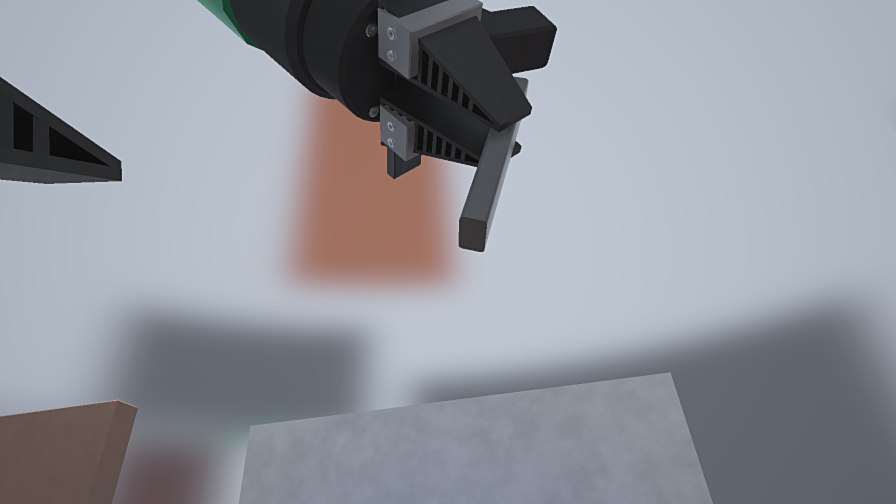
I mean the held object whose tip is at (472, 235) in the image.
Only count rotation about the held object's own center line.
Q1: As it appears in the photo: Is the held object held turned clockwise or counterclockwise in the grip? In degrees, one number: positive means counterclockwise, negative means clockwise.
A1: 5
